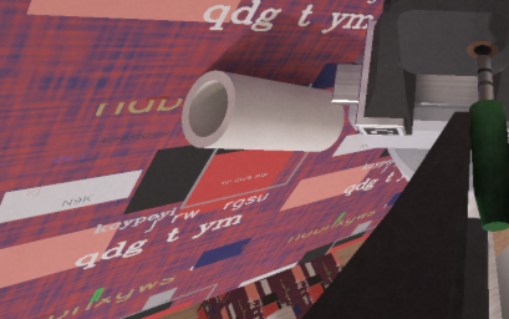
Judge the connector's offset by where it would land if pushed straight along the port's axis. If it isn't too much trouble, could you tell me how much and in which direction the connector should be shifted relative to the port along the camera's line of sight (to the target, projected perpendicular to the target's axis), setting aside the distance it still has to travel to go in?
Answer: 2.6 mm toward the camera
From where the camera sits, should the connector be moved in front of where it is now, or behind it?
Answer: in front
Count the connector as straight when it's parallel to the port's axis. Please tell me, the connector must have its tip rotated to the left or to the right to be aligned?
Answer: To the right.
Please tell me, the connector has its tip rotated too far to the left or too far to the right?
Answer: Too far to the left.
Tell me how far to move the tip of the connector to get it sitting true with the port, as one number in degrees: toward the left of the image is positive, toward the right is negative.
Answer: -3°
